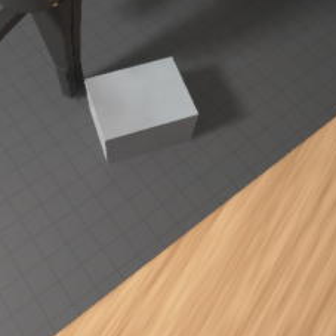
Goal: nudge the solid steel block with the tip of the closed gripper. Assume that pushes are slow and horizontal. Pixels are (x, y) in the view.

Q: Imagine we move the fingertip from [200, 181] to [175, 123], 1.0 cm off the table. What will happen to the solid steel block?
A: It slides, and turns counterclockwise by about 25° (seen from above).
